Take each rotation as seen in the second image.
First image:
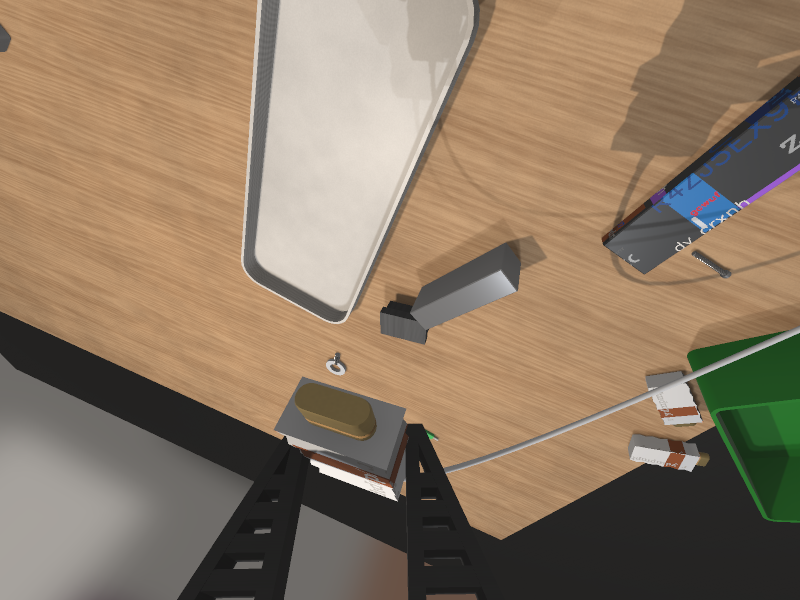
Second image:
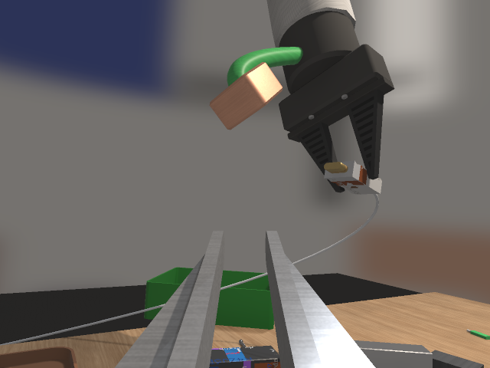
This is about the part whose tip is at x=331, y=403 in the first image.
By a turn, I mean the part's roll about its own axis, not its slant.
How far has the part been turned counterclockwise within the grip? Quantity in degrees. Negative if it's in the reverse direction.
-18.8

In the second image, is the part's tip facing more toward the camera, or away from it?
Toward

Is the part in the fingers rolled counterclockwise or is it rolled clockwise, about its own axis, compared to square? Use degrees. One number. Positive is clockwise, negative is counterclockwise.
18.8
